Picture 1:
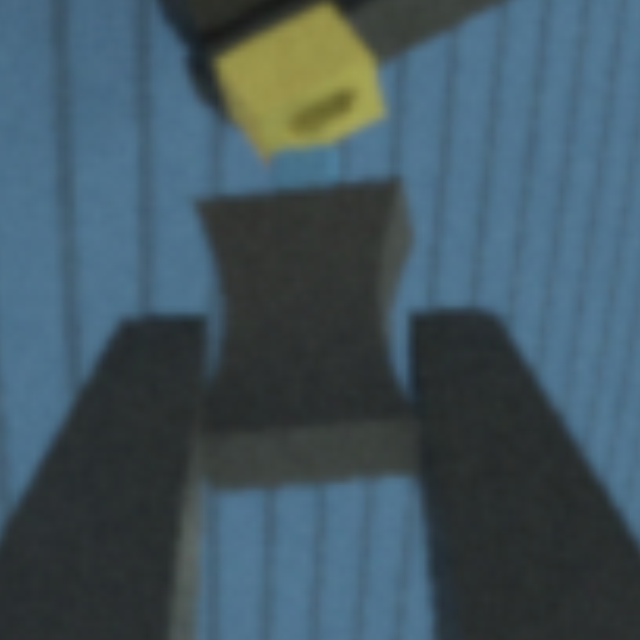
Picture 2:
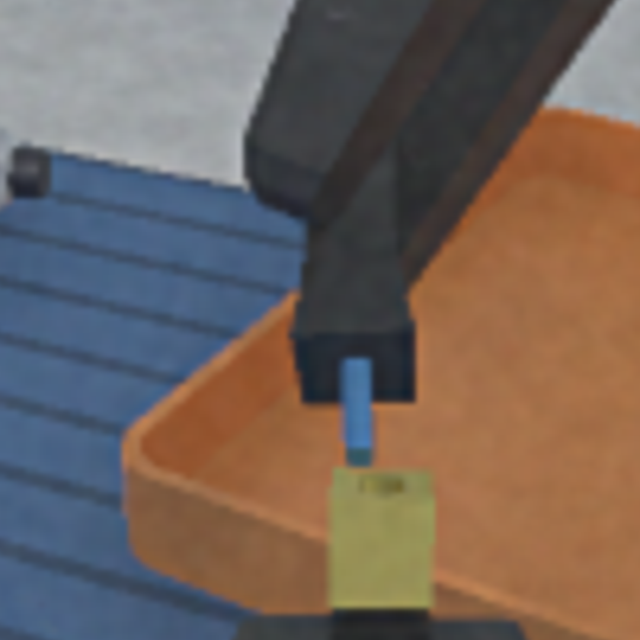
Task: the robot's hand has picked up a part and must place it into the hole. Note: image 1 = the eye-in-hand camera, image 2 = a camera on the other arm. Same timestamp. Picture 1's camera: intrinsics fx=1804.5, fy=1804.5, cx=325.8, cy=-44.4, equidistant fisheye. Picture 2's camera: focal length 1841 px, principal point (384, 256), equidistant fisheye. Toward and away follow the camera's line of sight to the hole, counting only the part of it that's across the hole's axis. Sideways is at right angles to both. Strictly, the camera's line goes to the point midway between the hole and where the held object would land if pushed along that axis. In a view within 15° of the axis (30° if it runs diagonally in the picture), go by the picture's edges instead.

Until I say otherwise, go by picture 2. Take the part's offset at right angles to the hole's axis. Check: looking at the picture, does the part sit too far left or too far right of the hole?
Too far left

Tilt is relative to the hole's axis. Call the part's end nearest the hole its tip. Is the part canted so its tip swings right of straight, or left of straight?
Right

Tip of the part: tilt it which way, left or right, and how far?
3° to the left

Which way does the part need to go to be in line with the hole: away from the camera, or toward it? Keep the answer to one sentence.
It needs to go toward the camera.

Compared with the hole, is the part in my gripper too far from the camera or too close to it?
It's too far from the camera.

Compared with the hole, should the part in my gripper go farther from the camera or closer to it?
It should go closer to the camera.

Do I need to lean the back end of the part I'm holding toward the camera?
Yes.
